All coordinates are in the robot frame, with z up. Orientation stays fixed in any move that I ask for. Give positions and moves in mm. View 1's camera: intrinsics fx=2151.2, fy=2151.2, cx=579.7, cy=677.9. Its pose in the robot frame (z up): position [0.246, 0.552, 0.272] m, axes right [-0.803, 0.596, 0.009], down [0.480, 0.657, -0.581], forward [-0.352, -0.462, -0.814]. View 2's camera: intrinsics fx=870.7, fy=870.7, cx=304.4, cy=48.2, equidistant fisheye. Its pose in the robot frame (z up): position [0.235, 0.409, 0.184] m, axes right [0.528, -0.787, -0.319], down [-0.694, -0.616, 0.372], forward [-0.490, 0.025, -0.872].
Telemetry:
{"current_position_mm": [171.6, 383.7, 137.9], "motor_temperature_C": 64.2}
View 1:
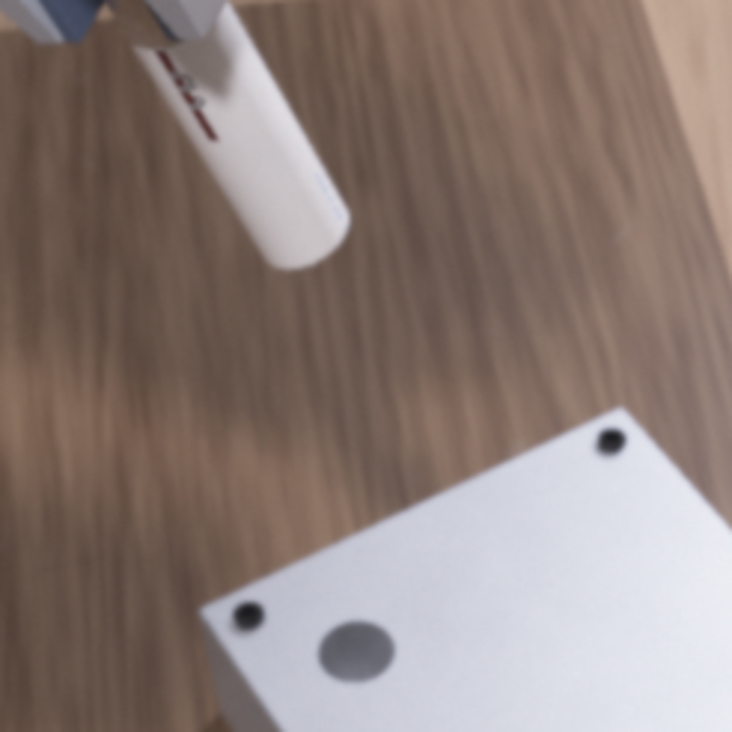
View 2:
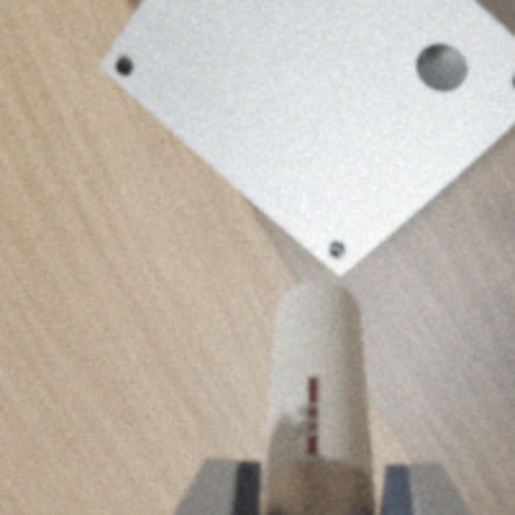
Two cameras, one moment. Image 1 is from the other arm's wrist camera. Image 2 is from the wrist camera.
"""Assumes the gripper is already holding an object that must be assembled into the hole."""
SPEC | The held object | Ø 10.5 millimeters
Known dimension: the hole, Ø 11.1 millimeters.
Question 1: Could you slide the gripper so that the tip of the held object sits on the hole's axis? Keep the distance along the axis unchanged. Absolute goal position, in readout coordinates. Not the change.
[171.6, 383.0, 137.9]
